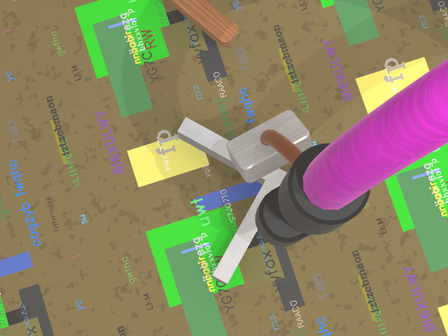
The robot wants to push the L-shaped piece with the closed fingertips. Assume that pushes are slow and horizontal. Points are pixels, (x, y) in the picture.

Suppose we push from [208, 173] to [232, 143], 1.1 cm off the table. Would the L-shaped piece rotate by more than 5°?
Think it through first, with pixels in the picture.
In the picture, it goes mostly up.
The center of mass is at [238, 192].
The push's line passes left of the center of mass.
Pushing up, left of the center of mass, turns it clockwise.
Answer: Yes
